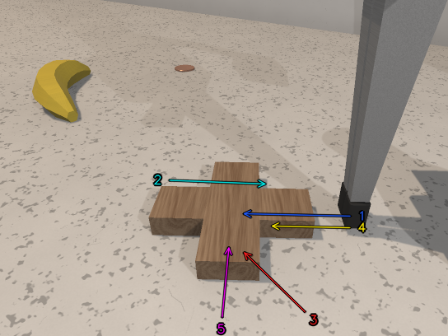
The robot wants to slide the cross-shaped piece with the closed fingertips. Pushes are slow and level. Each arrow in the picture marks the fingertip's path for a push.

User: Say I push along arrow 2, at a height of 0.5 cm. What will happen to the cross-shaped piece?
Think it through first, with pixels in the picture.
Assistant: The push goes from [169, 180] to [265, 183].
In the picture, it goes mostly right.
The center of mass is at [233, 211].
The push's line passes above the center of mass.
Pushing right, above the center of mass, turns it clockwise.
Answer: It slides, and turns clockwise by about 40° (seen from above).
